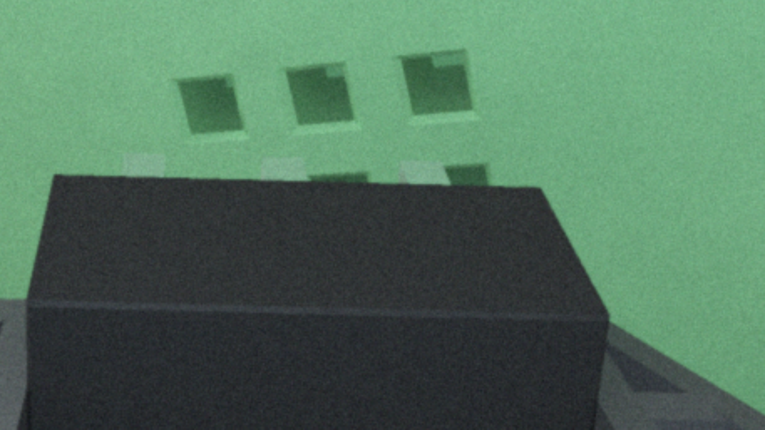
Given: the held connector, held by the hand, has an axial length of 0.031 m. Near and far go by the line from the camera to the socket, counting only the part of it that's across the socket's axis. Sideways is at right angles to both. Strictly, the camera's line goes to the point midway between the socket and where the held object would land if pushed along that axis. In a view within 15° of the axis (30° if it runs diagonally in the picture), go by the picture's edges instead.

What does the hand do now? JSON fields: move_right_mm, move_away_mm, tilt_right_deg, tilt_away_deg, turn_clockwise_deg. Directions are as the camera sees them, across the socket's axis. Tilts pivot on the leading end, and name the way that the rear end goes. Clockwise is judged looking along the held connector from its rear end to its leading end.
{"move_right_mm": 0.6, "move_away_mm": 0.7, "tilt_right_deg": -17, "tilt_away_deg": 9, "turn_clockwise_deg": -16}
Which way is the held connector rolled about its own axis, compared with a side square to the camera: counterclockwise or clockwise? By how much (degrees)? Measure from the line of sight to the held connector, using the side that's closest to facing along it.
Clockwise, 9°
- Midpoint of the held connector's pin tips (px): (278, 237)
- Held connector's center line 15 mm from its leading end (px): (290, 334)
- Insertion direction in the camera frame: [0.33, -0.30, 0.90]
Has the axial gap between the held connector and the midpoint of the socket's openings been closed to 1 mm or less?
No
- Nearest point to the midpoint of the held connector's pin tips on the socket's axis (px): (280, 246)
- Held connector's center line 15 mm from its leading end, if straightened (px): (226, 332)
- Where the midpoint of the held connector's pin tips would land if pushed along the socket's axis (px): (328, 144)
